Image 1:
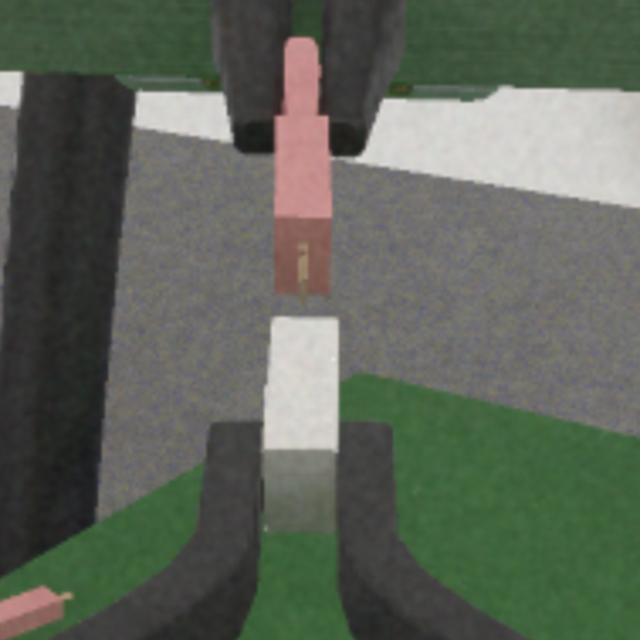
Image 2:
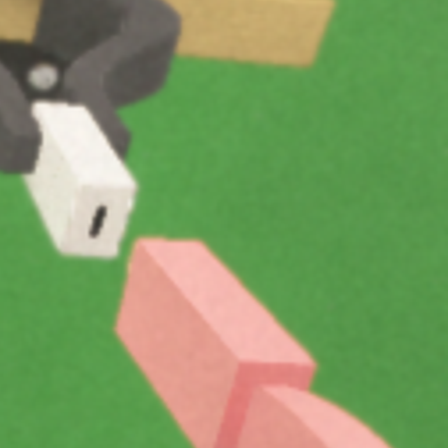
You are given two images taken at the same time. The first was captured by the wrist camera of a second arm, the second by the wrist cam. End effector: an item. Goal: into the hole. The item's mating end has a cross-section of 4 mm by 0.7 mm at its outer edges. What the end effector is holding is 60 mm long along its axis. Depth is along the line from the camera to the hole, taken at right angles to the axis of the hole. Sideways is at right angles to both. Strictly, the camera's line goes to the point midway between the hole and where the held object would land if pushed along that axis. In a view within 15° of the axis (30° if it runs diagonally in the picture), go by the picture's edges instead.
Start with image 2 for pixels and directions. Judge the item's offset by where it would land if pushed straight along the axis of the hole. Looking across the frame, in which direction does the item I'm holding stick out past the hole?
To the right.

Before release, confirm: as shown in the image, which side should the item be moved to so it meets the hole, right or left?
Left

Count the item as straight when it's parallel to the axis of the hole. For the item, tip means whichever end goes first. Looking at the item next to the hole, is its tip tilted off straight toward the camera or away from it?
Its tip is tilted off away from the camera.

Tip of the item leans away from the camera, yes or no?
Yes

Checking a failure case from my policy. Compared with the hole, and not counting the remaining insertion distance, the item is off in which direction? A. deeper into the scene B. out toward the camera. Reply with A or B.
B

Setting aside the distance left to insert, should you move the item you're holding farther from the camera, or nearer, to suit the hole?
Farther

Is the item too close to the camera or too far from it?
Too close

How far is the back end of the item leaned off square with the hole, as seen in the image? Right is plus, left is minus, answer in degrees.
5°

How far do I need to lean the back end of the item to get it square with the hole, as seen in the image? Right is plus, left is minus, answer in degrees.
-5°

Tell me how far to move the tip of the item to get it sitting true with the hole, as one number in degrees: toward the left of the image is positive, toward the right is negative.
-5°
